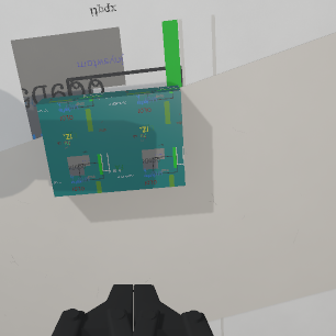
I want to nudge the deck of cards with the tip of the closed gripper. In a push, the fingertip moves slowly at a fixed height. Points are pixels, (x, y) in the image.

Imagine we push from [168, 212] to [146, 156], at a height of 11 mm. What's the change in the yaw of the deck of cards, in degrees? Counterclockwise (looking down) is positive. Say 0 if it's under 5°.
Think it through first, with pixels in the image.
In the image, it goes mostly up.
The center of mass is at [114, 142].
The push's line passes right of the center of mass.
Pushing up, right of the center of mass, turns it counterclockwise.
Answer: 15
